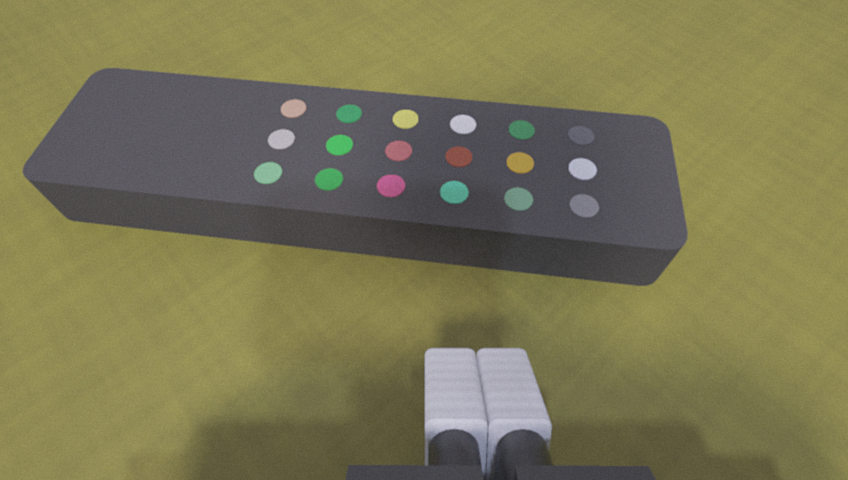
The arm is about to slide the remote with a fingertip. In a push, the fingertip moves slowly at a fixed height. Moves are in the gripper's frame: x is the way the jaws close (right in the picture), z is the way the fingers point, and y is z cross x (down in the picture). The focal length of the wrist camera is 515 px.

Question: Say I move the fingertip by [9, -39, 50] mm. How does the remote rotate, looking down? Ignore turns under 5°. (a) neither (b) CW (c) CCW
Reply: c
